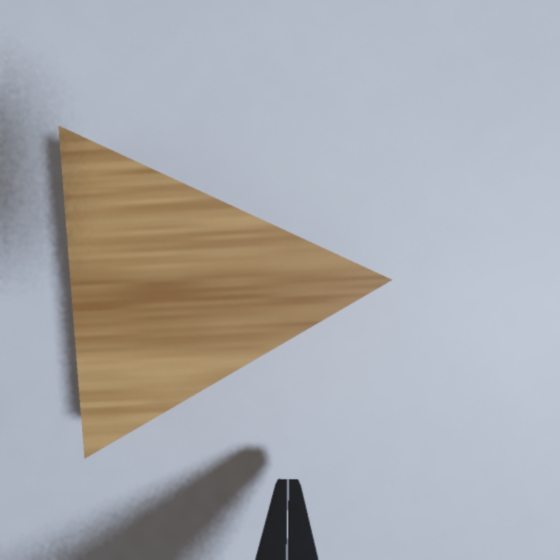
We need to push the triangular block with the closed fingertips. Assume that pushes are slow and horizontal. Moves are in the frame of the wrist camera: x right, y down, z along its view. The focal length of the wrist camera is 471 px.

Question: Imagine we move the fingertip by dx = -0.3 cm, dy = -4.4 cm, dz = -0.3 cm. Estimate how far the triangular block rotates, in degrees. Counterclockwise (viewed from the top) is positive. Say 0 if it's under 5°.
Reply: 16
